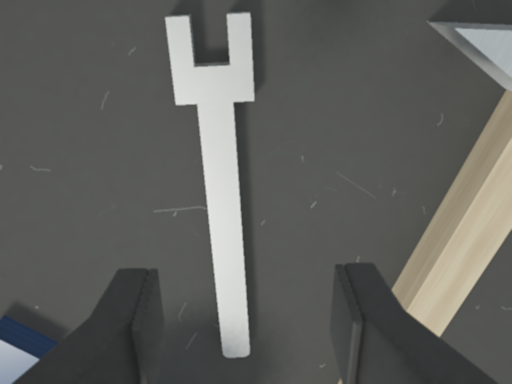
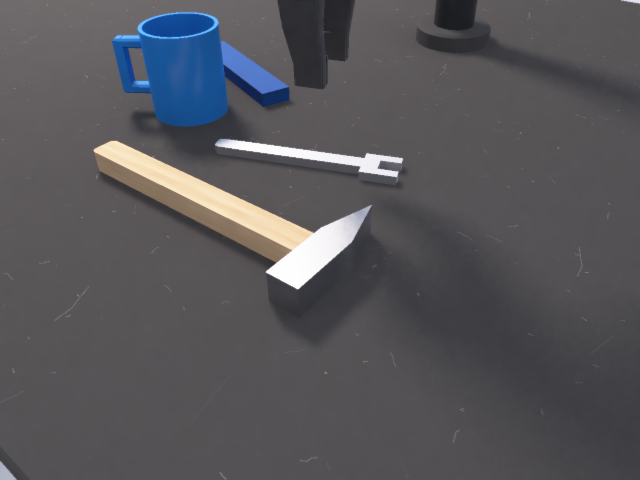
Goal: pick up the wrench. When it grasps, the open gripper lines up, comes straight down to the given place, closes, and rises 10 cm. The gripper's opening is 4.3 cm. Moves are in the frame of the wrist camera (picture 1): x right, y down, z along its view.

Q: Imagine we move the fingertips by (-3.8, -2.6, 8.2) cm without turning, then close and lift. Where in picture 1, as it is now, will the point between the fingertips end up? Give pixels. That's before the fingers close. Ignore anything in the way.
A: (164, 195)

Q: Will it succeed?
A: No.
